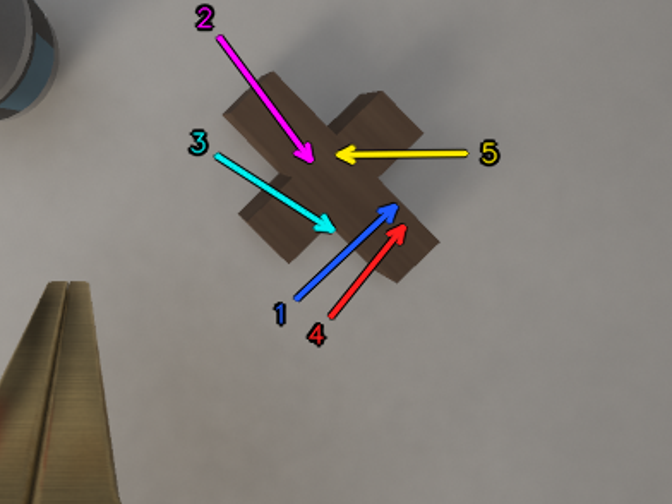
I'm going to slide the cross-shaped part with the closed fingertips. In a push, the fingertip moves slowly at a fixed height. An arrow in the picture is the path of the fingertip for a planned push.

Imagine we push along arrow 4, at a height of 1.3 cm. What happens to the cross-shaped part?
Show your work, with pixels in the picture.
The push goes from (331, 316) to (402, 227).
In the picture, it goes mostly up.
The center of mass is at (326, 175).
The push's line passes right of the center of mass.
Pushing up, right of the center of mass, turns it counterclockwise.
Answer: It slides, and turns counterclockwise by about 25° (seen from above).
